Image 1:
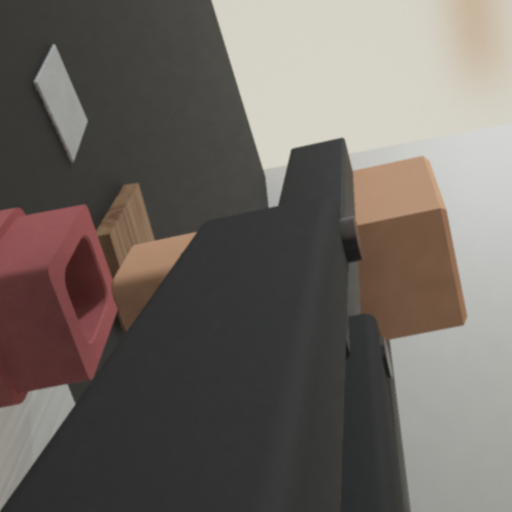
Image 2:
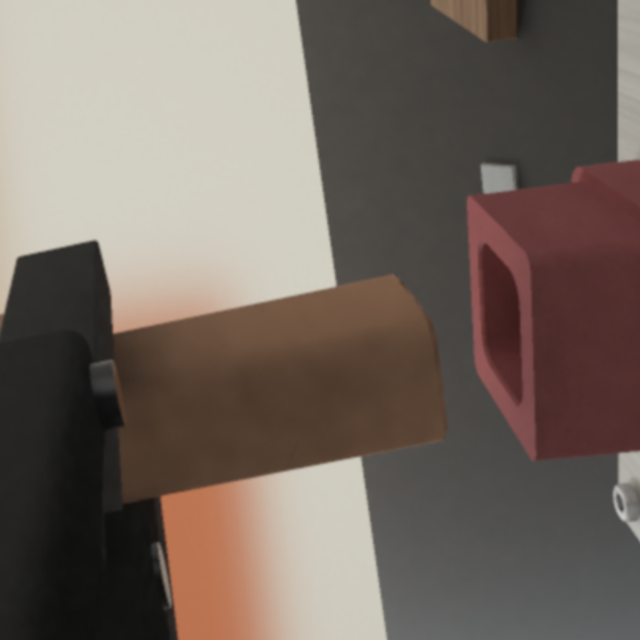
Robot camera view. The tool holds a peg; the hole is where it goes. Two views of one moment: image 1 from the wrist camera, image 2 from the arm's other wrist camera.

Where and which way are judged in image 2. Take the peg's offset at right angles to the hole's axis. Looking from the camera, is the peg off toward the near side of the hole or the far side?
Near side

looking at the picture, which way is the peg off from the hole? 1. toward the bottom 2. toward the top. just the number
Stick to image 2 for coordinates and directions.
1

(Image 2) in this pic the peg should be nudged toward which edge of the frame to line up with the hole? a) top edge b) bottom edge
a

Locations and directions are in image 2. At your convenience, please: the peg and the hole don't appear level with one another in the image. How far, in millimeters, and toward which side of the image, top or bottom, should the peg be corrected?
Toward the top, 3.2 mm

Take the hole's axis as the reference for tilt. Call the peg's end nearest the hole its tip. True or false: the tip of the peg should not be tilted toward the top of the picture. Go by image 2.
True

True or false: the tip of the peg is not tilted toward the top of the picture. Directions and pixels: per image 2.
False

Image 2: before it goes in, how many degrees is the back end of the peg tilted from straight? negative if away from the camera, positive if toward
+2.6°
